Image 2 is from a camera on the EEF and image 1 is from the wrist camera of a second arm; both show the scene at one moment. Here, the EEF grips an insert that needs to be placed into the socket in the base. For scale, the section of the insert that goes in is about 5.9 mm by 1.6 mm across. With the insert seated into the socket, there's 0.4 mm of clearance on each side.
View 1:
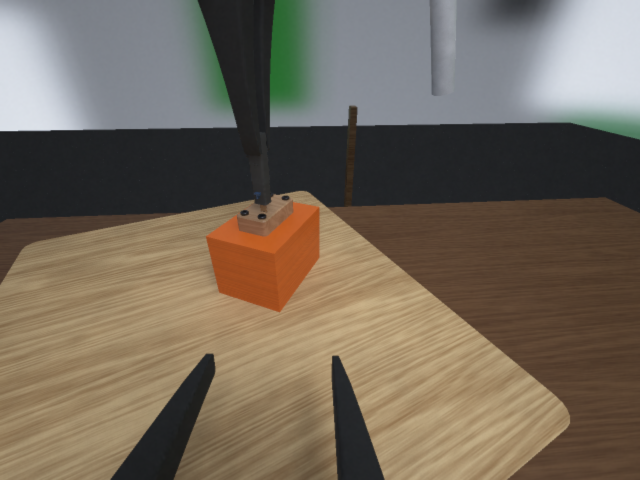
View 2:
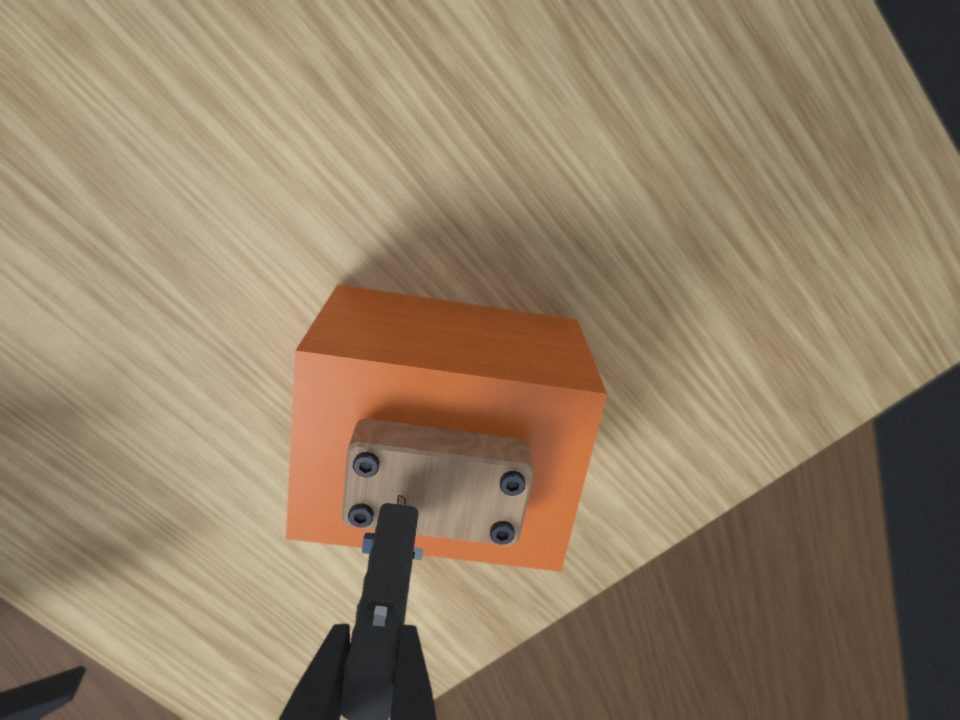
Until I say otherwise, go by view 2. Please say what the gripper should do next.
It's lined up and straight, so guide it straight in.
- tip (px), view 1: (264, 211)
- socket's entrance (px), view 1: (264, 211)
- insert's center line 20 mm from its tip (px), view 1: (261, 188)
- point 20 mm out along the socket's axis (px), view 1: (261, 188)
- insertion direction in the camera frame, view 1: [0.00, 0.85, 0.53]
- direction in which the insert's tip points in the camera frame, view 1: [0.00, 0.85, 0.53]
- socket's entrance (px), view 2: (400, 505)
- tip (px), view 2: (400, 504)
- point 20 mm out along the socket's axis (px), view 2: (392, 554)
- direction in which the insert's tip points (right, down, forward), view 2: [-0.01, -0.40, 0.92]
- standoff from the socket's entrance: 0.2 mm
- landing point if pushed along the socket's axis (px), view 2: (400, 504)
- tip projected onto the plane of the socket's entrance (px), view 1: (264, 211)
